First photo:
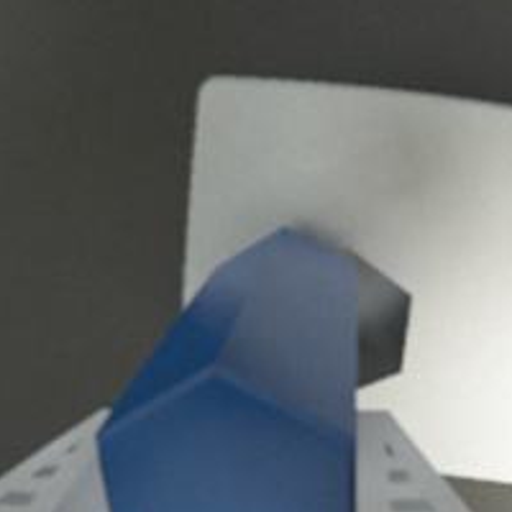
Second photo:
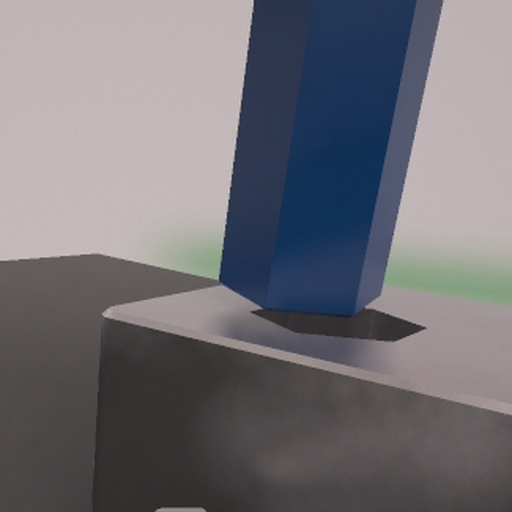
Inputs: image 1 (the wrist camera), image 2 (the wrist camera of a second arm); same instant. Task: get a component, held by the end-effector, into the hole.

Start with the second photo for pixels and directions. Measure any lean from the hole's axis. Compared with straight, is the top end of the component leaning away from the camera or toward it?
Toward

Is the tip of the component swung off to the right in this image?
No.

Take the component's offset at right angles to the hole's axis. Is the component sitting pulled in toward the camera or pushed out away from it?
Pushed out away from the camera, 9.3 mm.

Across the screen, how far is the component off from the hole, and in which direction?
9.0 mm to the left
